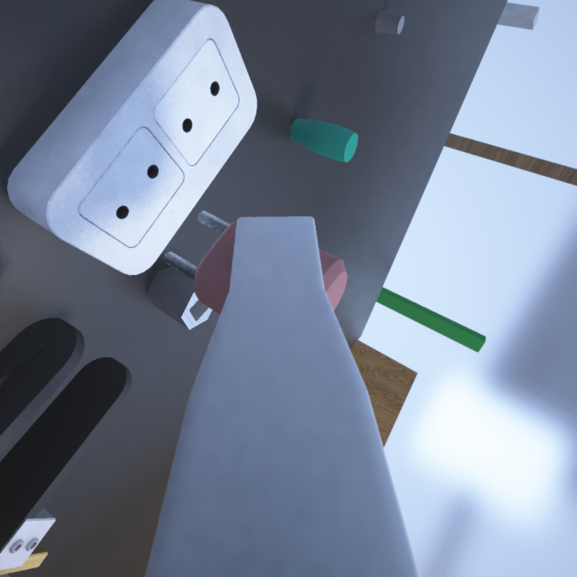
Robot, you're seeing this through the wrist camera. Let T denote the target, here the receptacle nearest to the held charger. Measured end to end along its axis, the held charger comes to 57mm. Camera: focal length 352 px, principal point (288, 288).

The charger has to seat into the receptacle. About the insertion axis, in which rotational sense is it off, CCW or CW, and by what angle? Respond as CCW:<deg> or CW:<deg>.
CW:6
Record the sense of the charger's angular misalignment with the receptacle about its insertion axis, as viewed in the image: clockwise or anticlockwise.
clockwise
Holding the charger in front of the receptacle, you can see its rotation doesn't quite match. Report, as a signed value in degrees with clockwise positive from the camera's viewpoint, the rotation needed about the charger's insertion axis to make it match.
-6 degrees
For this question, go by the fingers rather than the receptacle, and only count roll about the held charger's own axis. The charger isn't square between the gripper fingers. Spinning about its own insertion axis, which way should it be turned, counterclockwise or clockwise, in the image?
clockwise
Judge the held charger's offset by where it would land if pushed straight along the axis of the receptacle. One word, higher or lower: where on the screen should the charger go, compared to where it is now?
higher
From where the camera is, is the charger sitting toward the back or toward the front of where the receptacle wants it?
back
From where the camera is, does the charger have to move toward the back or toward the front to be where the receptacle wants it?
front
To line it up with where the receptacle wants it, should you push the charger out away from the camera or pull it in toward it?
Pull in
